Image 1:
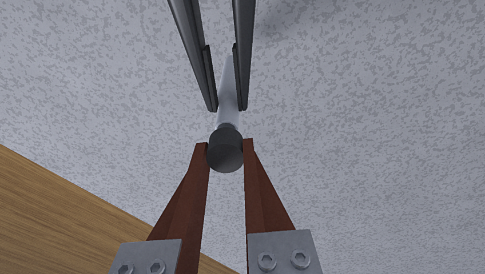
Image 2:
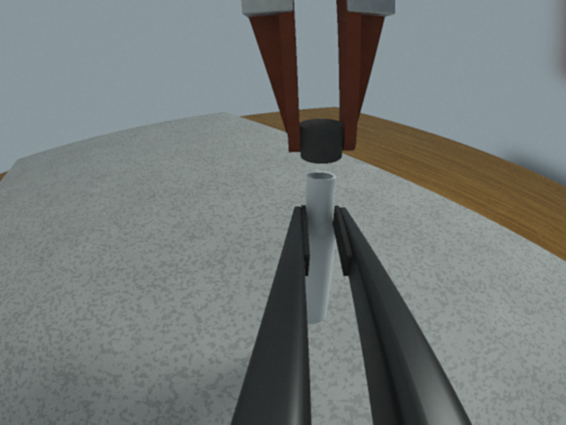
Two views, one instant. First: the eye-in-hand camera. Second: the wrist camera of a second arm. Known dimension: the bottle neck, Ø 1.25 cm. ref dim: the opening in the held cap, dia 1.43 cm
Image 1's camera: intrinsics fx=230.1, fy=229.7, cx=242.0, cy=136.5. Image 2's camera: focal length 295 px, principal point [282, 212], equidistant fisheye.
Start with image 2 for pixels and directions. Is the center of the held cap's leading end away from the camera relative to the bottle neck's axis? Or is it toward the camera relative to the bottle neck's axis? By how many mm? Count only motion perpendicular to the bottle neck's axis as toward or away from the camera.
0 mm
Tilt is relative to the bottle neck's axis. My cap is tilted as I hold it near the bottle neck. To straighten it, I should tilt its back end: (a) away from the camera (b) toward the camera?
a
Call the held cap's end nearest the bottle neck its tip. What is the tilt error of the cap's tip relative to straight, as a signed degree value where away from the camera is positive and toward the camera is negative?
+8°
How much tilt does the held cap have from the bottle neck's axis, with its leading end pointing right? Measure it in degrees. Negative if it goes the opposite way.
3
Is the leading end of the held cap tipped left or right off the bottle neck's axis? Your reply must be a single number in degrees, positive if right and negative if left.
3
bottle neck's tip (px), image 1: [226, 130]
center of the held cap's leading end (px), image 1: [226, 141]
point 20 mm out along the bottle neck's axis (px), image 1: [223, 158]
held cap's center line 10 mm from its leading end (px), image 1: [225, 153]
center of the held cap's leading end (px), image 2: [321, 156]
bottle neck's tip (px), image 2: [321, 175]
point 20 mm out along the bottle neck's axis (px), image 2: [323, 128]
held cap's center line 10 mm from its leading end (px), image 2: [321, 133]
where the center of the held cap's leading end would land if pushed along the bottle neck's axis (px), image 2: [320, 175]
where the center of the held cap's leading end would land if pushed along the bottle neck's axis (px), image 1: [227, 130]
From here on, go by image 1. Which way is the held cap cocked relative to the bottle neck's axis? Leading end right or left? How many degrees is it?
2 deg left
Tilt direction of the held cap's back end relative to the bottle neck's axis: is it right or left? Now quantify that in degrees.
2 deg right
